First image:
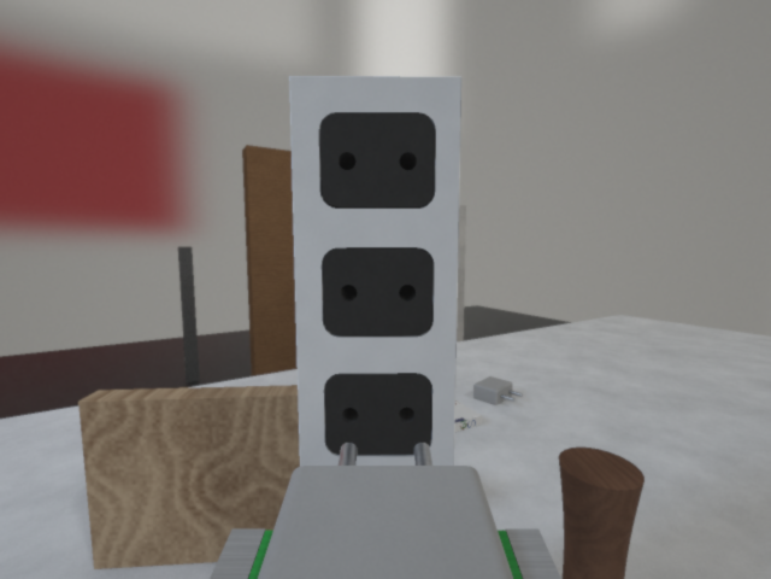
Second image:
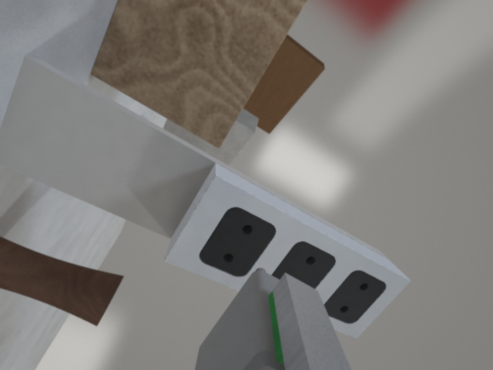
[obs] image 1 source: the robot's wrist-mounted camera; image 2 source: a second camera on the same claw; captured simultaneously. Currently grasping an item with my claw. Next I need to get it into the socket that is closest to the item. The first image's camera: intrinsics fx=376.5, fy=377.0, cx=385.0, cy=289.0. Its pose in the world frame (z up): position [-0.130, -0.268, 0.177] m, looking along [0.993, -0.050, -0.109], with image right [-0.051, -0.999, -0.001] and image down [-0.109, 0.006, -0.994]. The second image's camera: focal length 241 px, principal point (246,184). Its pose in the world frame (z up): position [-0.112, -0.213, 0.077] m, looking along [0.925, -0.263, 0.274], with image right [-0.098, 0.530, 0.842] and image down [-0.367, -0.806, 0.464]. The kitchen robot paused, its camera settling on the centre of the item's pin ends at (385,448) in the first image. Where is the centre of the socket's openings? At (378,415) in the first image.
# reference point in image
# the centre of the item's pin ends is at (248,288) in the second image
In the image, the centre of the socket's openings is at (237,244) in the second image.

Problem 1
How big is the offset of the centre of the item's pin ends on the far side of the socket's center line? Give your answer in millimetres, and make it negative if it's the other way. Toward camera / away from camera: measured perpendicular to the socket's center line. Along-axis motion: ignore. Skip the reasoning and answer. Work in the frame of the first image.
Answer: -3.5

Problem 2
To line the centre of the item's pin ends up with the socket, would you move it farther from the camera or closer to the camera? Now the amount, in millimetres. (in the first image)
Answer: Farther, 3.5 mm
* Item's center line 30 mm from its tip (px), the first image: (385,556)

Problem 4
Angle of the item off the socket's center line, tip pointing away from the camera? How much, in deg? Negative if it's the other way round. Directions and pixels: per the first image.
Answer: -8

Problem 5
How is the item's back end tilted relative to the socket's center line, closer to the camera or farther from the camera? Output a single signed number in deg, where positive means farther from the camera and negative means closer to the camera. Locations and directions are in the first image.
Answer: +8
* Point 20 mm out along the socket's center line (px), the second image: (241,270)
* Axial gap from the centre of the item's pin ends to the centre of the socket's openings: 27.3 mm
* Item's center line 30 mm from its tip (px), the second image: (248,358)
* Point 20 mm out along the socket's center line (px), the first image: (378,446)
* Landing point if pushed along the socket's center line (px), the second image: (241,249)
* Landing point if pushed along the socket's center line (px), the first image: (384,405)

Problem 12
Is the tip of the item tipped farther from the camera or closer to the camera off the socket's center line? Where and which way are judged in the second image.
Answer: Farther

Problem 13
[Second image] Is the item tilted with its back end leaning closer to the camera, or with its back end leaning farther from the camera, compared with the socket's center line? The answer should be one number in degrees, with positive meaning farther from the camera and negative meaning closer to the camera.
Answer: -6
